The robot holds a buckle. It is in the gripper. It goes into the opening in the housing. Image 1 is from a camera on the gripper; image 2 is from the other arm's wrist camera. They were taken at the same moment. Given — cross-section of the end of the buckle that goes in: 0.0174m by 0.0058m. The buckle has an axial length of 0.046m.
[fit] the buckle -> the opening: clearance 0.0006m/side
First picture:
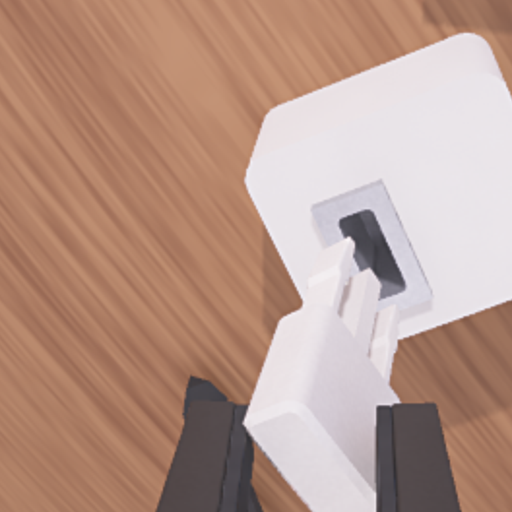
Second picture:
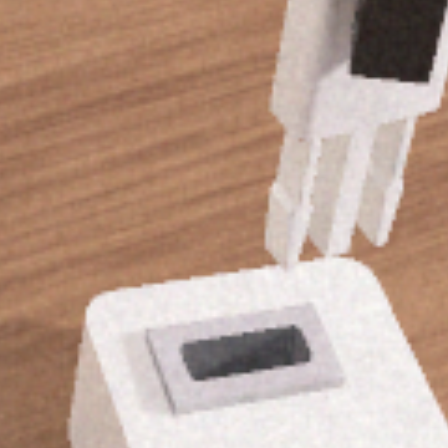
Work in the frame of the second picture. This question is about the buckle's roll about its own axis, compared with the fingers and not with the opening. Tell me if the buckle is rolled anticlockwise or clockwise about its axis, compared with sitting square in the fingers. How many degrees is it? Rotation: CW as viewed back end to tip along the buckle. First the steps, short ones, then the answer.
Across its tip, its midline runs from [274, 258] to [375, 230]
Square in the fingers, that would run from [266, 236] to [383, 252]
So it's rolled about 32° anticlockwise
=> 32° anticlockwise
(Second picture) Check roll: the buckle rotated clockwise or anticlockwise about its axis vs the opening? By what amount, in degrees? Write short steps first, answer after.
Across its tip, its midline runs from [274, 258] to [375, 230]
Matched to the opening, that would run from [270, 252] to [379, 236]
So it's rolled about 9° anticlockwise
=> 9° anticlockwise
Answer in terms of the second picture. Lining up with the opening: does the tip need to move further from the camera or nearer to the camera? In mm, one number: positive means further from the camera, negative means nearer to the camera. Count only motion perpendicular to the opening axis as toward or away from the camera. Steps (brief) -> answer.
The second picture: tip at [325, 244], opening at [246, 352]
The first picture: tip at [360, 282], opening at [373, 255]
Let g be the gap along the axis, d the offset away from the second picture's camera, and s the offset to the right in the second picture
s ≈ 6.5 mm
In the second picture it looks 16.6 mm out along the axis: 0.64 g + 0.77 d - 0.01 s = 16.6
In the first picture it looks -2.0 mm across the axis (right is positive): -0.99 d + 0.14 s = -2.0
Solving: g = 22.5 mm, d = 2.9 mm
=> -2.9
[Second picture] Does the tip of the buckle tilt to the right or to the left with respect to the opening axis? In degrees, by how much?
3° right
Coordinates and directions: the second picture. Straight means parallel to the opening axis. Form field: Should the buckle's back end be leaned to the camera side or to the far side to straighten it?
The back end should be leaned 5° to the camera side.
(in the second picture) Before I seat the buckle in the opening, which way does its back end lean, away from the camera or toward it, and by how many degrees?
Away from the camera, by 5 degrees.
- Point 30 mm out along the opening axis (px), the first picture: [371, 343]
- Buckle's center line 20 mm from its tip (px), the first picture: [343, 353]
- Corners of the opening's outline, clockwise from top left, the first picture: [335, 220], [371, 206], [409, 289], [374, 302]
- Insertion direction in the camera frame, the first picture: [0.04, -0.23, 0.97]
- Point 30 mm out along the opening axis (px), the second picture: [283, 208]
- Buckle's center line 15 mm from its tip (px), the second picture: [343, 157]
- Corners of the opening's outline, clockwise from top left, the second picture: [176, 343], [298, 324], [315, 361], [191, 382]
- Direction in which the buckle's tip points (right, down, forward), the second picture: [-0.10, 0.74, 0.67]
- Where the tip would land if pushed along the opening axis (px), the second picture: [294, 349]
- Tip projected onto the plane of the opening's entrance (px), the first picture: [362, 222]
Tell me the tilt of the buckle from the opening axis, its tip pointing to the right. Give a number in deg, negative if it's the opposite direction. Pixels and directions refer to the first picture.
5
